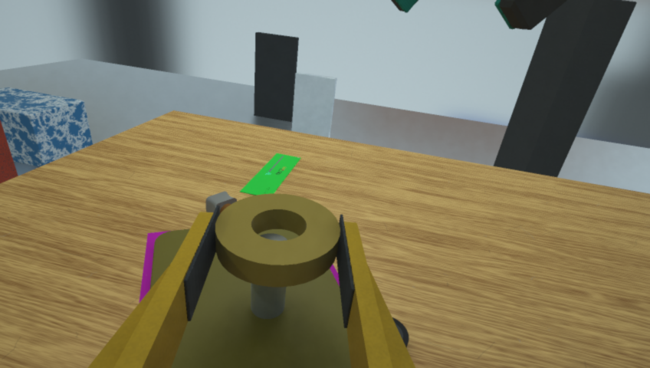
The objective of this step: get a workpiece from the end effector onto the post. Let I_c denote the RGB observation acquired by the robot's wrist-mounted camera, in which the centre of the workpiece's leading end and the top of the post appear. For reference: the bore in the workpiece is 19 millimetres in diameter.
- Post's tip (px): [270, 244]
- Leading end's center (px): [278, 244]
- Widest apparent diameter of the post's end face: 37 px
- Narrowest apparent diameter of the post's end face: 23 px
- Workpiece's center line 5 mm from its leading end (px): [278, 233]
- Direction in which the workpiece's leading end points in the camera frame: [-0.10, 0.89, 0.45]
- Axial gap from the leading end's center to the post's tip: 0 mm
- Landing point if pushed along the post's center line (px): [278, 244]
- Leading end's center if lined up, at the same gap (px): [270, 243]
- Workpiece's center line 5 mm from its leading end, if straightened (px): [278, 233]
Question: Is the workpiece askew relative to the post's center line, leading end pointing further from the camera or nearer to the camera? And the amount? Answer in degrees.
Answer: 0 degrees
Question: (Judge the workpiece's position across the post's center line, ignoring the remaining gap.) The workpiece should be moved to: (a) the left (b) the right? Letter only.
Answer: a
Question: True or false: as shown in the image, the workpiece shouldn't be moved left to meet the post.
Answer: False
